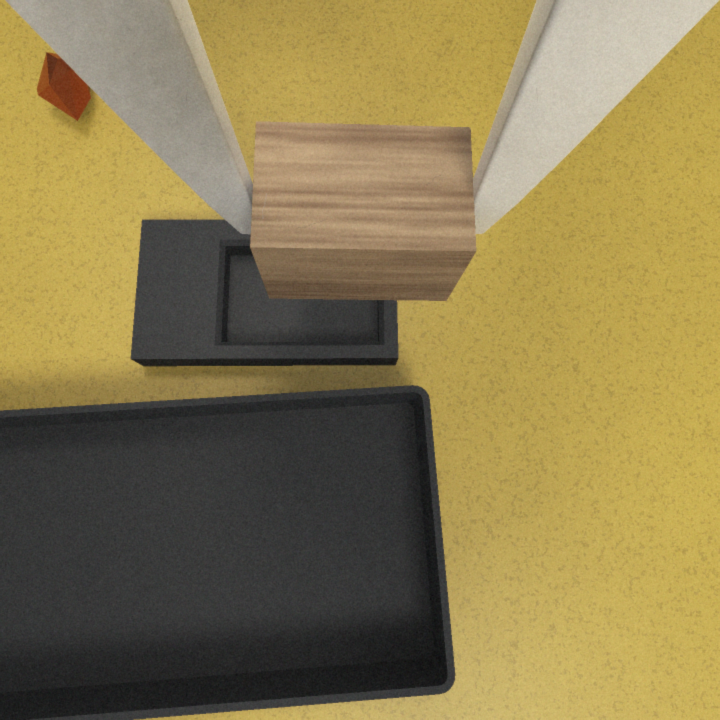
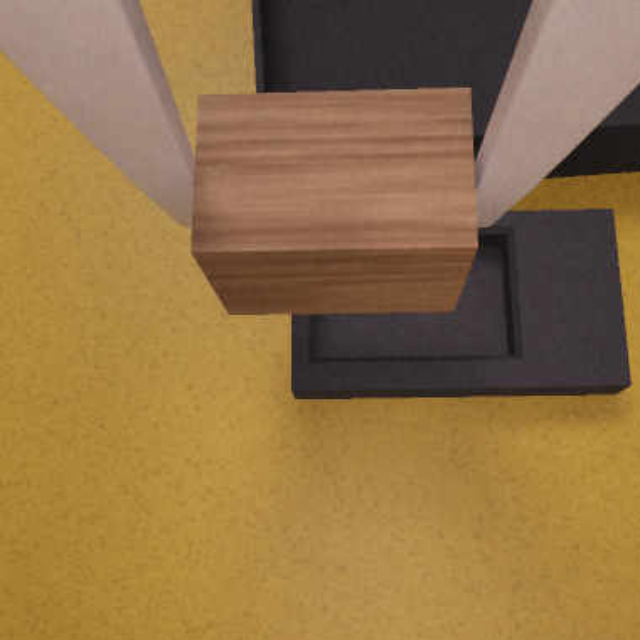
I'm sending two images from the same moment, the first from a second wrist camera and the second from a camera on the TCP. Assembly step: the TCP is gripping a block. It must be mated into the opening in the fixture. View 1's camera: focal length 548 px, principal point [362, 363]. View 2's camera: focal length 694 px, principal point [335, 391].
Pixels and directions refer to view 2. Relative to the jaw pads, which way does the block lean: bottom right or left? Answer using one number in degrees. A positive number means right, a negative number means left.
2
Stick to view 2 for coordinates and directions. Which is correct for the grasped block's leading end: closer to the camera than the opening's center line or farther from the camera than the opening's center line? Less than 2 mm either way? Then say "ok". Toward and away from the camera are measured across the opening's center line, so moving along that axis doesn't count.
closer
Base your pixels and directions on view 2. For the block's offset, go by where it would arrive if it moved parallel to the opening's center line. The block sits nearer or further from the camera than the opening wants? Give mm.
Nearer, 4.0 mm.
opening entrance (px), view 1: [300, 291]
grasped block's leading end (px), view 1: [358, 248]
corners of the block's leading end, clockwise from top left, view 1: [273, 197], [443, 200], [446, 301], [269, 298]
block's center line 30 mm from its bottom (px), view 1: [362, 203]
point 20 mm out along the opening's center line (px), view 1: [296, 272]
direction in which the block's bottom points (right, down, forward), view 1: [-0.04, 0.21, 0.98]
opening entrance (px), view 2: [413, 292]
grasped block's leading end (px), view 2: [340, 248]
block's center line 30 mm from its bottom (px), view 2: [335, 191]
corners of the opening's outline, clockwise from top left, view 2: [314, 235], [508, 231], [516, 353], [315, 356]
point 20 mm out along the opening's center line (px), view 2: [419, 268]
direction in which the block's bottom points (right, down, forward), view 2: [0.04, 0.21, 0.98]
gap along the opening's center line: 38.5 mm
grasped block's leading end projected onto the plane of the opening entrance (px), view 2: [342, 298]
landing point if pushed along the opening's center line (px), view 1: [356, 288]
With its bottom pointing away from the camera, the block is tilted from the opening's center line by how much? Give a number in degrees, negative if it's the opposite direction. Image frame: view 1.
0
